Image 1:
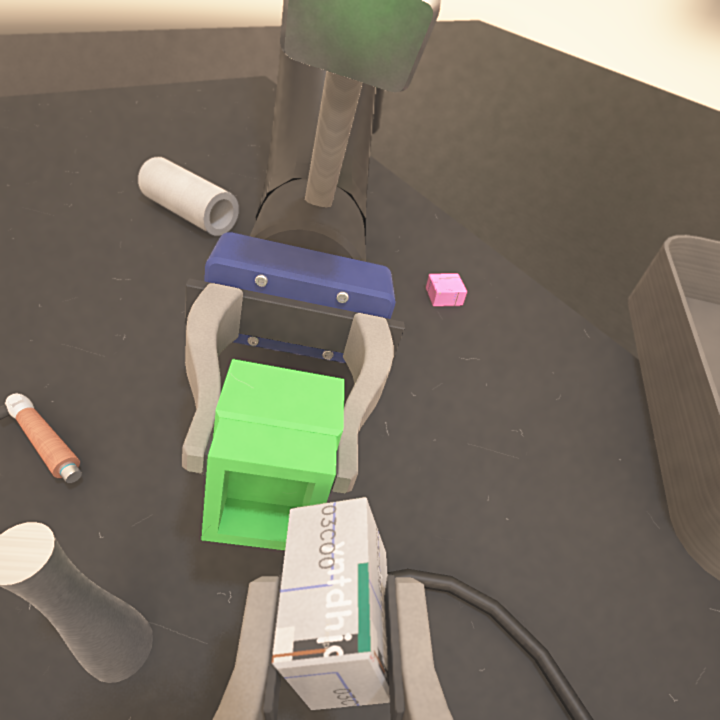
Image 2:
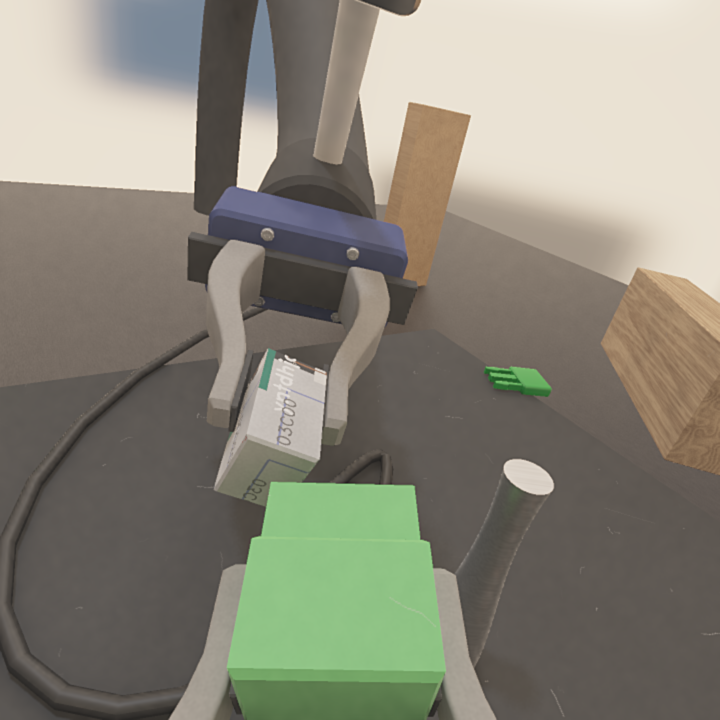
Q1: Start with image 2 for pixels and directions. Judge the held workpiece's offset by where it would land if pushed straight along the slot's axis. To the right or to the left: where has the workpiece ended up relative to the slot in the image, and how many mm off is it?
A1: To the left, 20.3 mm

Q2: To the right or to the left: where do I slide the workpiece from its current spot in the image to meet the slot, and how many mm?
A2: To the right, 20.3 mm

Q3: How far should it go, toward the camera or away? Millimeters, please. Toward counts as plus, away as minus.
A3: -6.8 mm

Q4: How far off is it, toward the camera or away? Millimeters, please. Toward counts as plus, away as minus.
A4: +6.8 mm
